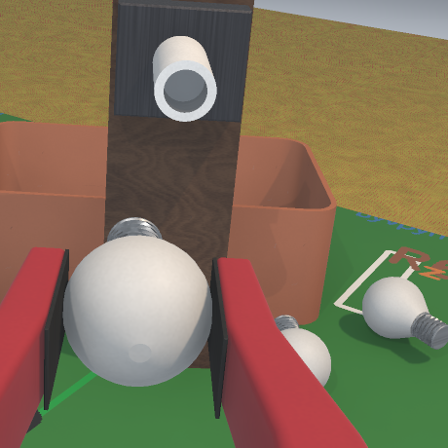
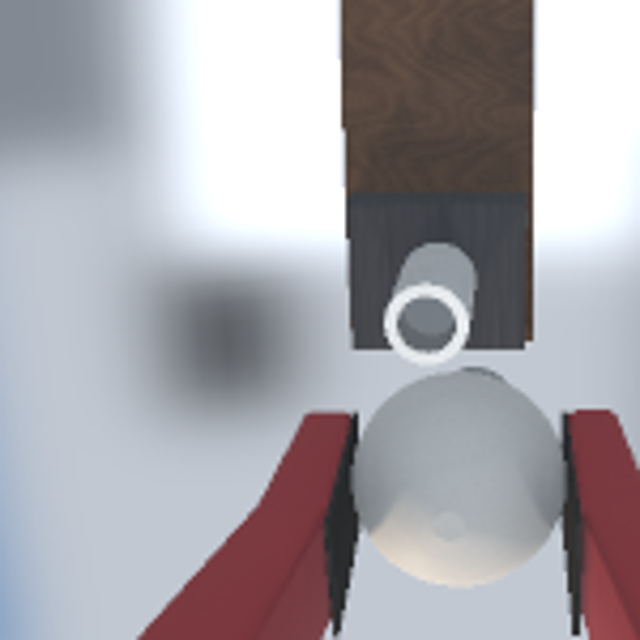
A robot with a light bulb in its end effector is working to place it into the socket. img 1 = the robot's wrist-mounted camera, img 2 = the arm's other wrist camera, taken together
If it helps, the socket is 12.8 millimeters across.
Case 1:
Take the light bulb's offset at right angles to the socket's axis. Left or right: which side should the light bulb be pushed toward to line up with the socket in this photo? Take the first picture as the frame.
right
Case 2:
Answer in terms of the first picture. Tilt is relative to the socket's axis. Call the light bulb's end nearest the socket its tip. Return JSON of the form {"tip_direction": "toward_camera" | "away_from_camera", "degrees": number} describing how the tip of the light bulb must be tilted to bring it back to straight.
{"tip_direction": "away_from_camera", "degrees": 2}
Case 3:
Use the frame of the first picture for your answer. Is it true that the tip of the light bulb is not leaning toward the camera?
No
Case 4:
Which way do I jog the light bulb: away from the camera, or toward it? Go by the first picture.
toward
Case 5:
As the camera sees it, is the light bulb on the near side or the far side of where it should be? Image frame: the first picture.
the far side
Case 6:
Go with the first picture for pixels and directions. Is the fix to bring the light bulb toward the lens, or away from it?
Toward the lens, 11.1 mm.
